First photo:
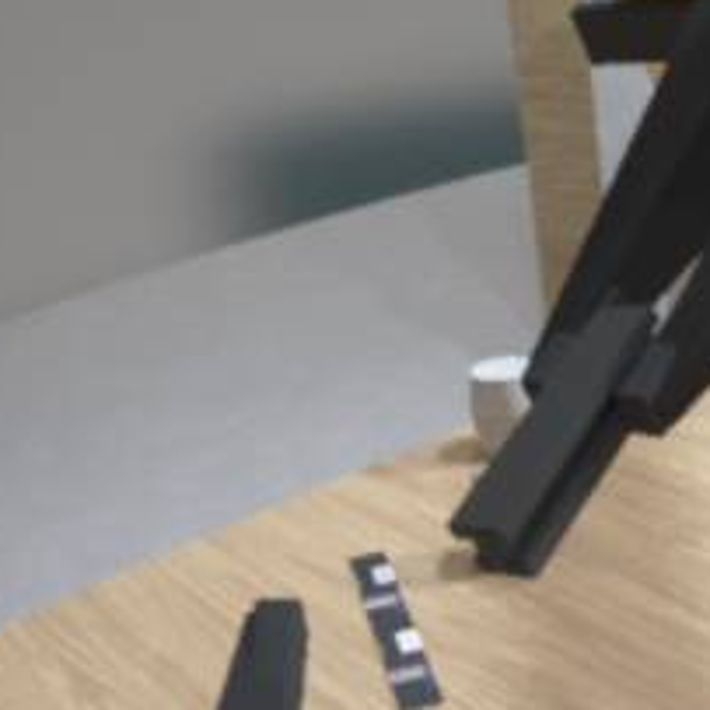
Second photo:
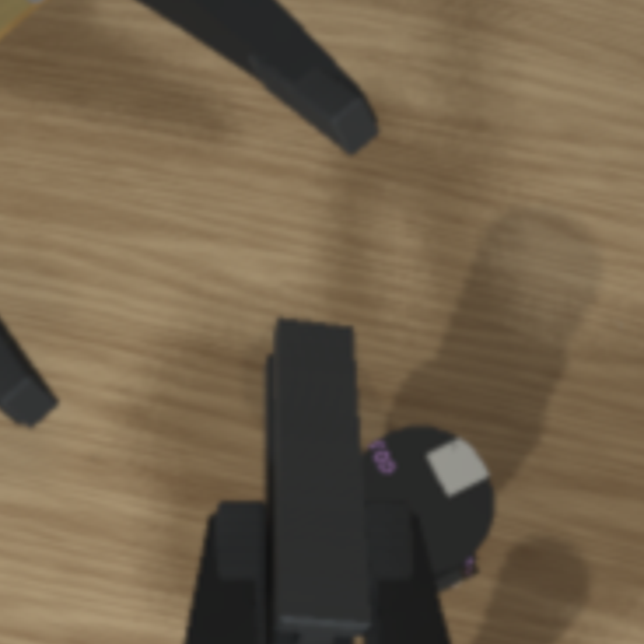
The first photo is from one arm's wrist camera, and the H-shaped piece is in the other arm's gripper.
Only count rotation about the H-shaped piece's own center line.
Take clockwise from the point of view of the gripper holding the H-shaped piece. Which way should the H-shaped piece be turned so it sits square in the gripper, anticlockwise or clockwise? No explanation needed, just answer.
Anticlockwise
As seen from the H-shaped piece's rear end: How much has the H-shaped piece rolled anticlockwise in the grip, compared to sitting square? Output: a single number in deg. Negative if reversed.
-10
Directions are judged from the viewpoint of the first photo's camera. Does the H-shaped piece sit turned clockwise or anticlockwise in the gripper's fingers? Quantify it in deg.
Anticlockwise, 10°
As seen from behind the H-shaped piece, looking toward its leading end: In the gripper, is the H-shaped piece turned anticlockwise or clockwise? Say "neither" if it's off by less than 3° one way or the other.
Clockwise
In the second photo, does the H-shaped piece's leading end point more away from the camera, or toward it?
Away
